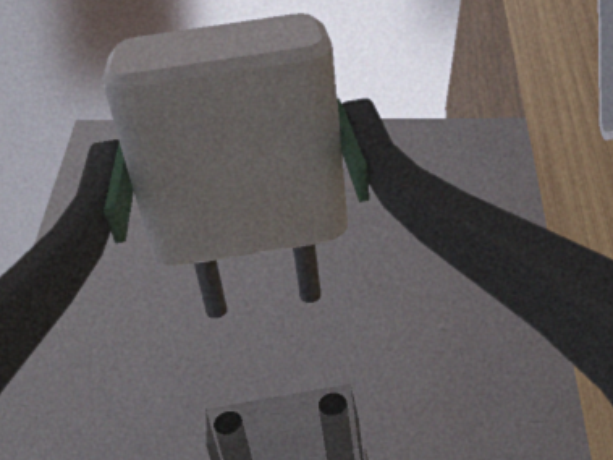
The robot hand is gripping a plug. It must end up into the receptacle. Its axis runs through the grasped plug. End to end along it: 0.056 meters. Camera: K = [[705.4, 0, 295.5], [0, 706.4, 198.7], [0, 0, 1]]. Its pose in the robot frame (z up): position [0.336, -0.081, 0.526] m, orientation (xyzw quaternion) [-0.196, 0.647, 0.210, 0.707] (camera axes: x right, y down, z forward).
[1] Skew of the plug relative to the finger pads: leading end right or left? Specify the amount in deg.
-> left, 1 degree
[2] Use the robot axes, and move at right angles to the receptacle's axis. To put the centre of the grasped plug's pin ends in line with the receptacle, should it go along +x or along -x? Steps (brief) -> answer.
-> Move right ≈ -1.1 mm, along [0.25, -0.08, -0.97]
Move to the far side ≈ -22.4 mm, along [0.97, 0.02, 0.25]
x: -1.1 × 0.25 + -22.4 × 0.97 = -22.0 mm
Answer: -x
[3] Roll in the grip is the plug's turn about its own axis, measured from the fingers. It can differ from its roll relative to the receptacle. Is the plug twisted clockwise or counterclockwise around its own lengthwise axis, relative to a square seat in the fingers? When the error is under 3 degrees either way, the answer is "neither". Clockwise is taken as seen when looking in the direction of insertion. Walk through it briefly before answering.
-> Across its leading end, its midline runs from (206, 314) to (321, 295)
Square in the fingers, that would run from (206, 314) to (321, 295)
So it's rolled about 0°
Answer: neither
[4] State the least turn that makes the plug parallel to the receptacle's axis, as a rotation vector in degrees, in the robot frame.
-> [-1, 0, 1]
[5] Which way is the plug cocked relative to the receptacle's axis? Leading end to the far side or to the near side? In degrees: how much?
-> far side, 1 degree
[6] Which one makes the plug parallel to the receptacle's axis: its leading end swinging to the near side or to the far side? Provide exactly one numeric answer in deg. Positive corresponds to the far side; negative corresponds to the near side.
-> -1
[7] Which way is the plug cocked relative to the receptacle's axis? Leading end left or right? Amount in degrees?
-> left, 1 degree
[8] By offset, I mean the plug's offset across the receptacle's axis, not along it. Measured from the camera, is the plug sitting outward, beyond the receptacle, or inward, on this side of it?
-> Outward
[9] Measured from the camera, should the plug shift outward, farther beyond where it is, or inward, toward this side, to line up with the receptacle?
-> Inward
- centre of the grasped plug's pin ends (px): (264, 305)
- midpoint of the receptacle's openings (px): (280, 413)
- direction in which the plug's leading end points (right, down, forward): [0.11, 0.82, 0.56]
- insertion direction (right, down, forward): [0.13, 0.83, 0.54]
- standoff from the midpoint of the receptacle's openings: 6.3 mm
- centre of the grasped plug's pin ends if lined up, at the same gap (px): (275, 389)
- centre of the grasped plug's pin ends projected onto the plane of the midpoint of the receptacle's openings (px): (268, 327)
